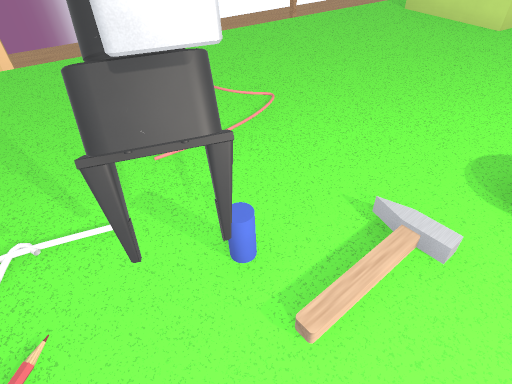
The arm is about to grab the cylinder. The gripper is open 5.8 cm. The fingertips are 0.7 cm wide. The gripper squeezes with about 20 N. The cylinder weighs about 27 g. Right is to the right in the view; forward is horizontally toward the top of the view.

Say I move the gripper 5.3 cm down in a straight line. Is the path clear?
Yes
